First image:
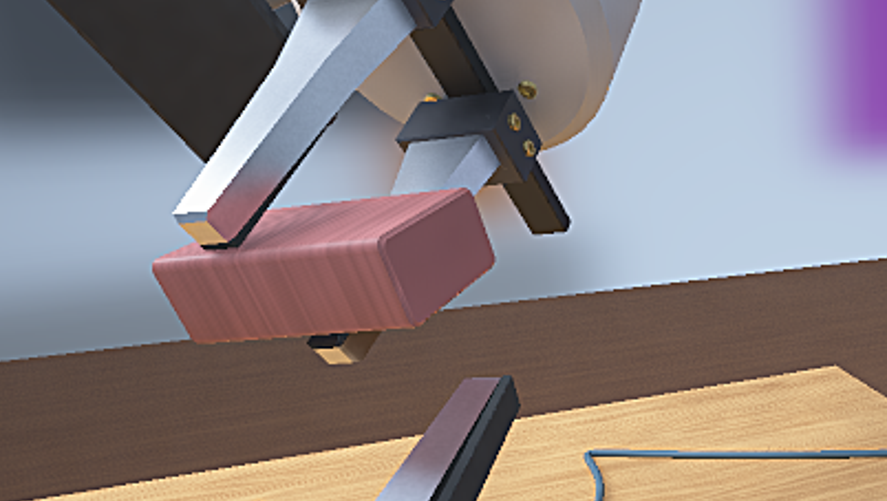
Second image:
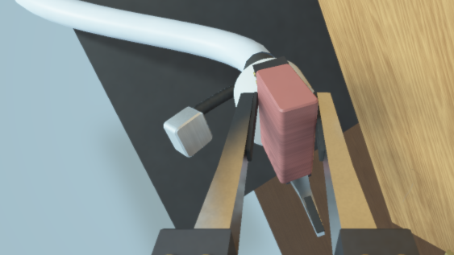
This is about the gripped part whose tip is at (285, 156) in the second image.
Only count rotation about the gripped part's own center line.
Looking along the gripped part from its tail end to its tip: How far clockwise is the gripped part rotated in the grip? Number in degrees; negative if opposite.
-23
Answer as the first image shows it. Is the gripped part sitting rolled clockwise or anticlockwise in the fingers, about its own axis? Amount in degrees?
23° clockwise
